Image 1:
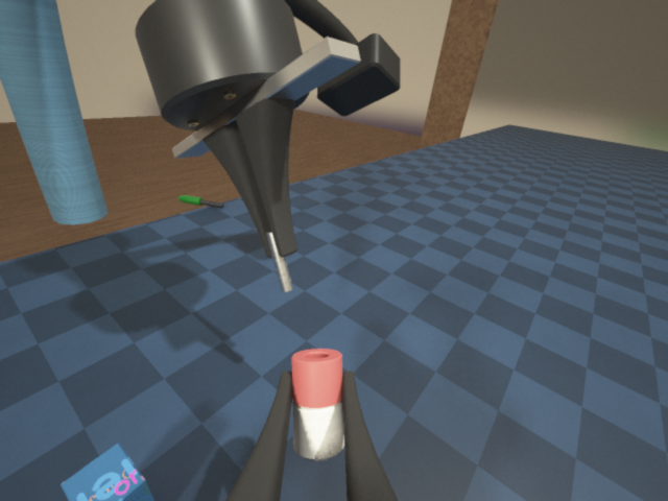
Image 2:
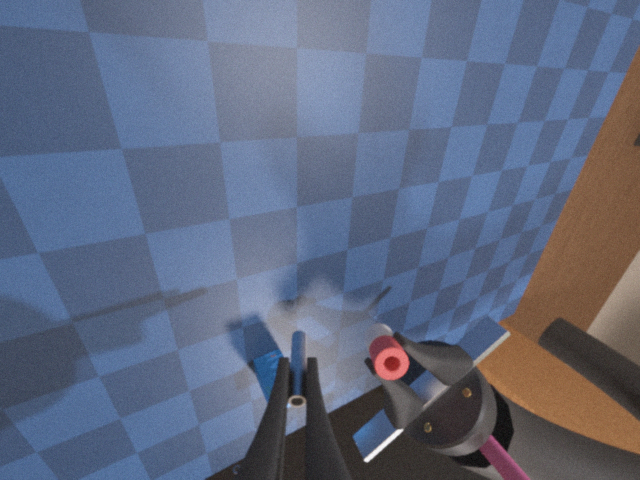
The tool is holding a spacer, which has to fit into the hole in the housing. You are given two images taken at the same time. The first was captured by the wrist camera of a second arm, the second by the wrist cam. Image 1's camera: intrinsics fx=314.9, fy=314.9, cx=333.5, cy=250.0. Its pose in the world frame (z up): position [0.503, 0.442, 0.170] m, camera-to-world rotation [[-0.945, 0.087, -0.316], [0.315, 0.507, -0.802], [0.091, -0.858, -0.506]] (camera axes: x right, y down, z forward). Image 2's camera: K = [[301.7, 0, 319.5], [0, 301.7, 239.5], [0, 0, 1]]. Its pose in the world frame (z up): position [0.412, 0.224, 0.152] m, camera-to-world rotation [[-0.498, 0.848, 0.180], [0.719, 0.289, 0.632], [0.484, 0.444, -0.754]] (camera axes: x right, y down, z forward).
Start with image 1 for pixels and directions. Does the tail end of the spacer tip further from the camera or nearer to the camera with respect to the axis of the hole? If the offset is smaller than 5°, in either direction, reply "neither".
nearer
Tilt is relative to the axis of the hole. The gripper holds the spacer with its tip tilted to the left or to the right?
The tip is tilted to the right.
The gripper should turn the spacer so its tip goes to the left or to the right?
So the tip goes to the left.
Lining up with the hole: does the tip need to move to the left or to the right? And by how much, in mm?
11.8 mm right
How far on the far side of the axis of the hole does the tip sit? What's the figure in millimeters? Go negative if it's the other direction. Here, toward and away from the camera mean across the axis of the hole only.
52.2
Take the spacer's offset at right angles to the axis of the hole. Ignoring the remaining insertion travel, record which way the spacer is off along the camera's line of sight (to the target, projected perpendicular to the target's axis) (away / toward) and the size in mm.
Away, 52.2 mm
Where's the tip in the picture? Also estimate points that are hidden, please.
(287, 289)
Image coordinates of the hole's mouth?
(316, 354)
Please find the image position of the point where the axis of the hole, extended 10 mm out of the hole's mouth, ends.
(316, 326)
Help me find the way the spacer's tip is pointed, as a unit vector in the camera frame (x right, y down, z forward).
[0.22, 0.96, 0.18]
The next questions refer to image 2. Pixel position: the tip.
(299, 336)
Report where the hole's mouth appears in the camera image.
(391, 364)
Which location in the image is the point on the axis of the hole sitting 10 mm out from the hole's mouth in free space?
(397, 375)
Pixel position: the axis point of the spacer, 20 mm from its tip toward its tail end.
(297, 374)
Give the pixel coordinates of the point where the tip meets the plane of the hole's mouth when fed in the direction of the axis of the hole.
(300, 317)
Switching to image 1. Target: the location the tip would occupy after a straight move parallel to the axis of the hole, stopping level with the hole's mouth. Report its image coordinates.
(288, 329)
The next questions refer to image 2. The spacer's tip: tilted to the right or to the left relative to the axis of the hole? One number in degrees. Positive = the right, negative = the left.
4
